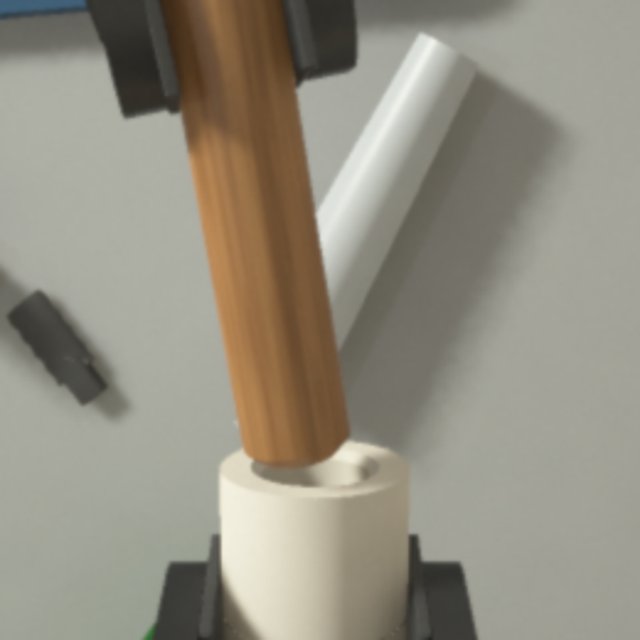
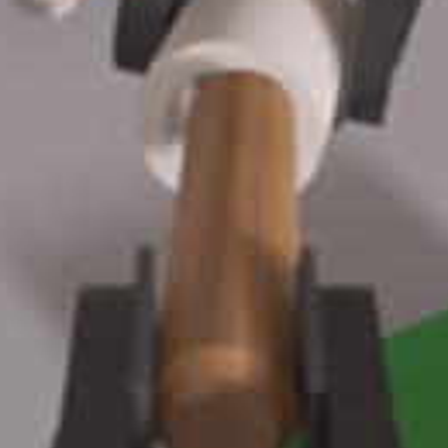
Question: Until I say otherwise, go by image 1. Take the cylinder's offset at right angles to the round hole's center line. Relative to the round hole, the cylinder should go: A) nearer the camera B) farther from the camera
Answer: B

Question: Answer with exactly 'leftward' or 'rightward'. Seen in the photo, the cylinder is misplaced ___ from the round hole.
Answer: leftward

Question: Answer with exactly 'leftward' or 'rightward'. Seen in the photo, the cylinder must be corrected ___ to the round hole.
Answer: rightward

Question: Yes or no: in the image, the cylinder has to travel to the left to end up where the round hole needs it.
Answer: No

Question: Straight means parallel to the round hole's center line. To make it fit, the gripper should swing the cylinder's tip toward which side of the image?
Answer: Left

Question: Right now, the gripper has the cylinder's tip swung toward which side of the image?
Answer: Right

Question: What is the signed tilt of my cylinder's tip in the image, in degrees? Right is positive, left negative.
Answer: 9°

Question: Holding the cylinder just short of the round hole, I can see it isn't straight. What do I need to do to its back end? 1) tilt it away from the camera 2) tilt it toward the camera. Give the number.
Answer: 1

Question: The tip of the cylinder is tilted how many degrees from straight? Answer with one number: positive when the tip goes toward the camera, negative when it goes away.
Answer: -3°
